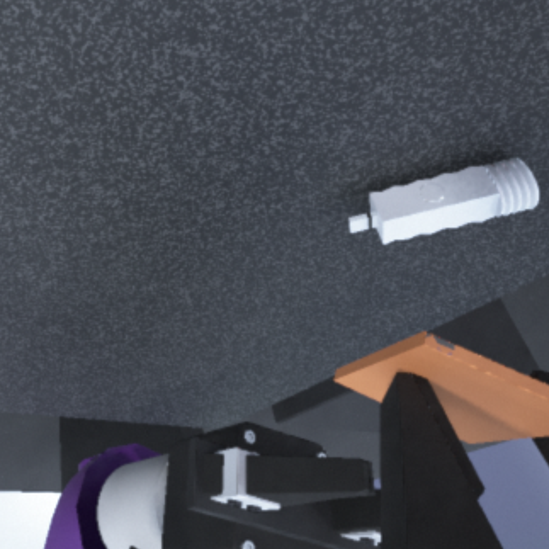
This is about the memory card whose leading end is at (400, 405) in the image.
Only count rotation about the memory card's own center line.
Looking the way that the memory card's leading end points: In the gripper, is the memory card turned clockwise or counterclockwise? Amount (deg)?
25° clockwise
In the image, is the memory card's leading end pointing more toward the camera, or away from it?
away
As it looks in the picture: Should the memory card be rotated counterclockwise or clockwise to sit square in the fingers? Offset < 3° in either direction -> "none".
counterclockwise
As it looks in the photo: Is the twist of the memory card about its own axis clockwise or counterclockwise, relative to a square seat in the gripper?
clockwise
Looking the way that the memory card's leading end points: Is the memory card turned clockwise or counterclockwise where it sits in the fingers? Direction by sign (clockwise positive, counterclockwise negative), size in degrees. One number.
25
